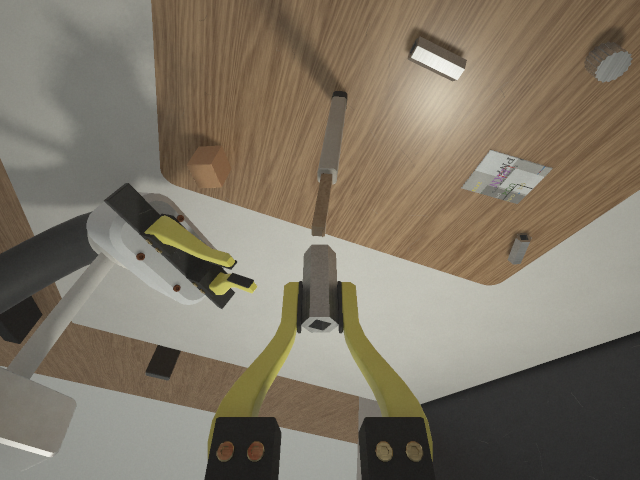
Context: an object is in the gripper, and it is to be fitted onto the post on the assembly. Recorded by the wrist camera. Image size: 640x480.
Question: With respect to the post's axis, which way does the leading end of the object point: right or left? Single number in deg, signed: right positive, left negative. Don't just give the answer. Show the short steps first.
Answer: Leading end at (319, 253)
30 mm back along its center line: (319, 312)
If it were straight, that would be at (311, 312)
The difference has a component of 8.7 px right
At about 2.56 px/mm, that's 8.7 / 2.56 = 3.4 mm
Its rear end leans asin(3.4 / 30) = 7° that way, so its leading end points left
Answer: -7
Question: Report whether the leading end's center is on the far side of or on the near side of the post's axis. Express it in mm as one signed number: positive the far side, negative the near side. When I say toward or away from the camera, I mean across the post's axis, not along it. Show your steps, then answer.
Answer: Leading end at (319, 253), post at (317, 233)
Gap along the axis ≈ 10.0 mm
Pushed straight on, it lands at (322, 236)
Its miss has a component of 2.6 px to the far side
Scale that way ≈ 1.42 px/mm
Offset = 2.6 / 1.42 = 1.8 mm
Answer: 1.8
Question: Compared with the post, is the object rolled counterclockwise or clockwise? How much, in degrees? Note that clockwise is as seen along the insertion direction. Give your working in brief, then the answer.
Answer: Across its leading end, its midline runs from (307, 248) to (331, 257)
Matched to the post, that would run from (305, 253) to (333, 253)
So it's rolled about 29° clockwise
Answer: 29 degrees clockwise
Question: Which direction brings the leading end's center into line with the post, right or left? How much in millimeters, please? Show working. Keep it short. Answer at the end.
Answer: Leading end at (319, 253), post at (317, 233)
Gap along the axis ≈ 10.0 mm
Pushed straight on, it lands at (322, 236)
Its miss has a component of 4.9 px right
Scale that way ≈ 2.12 px/mm
Offset = 4.9 / 2.12 = 2.3 mm
Answer: 2.3 mm left
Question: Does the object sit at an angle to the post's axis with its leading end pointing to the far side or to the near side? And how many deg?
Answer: 1 degree to the far side
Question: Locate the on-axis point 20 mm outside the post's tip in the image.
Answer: (312, 267)
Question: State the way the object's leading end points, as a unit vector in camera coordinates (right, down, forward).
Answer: [0.00, -0.74, 0.67]
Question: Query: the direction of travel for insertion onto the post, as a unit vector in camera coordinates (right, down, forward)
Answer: [0.11, -0.74, 0.66]
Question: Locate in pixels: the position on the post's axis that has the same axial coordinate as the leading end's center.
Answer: (315, 249)
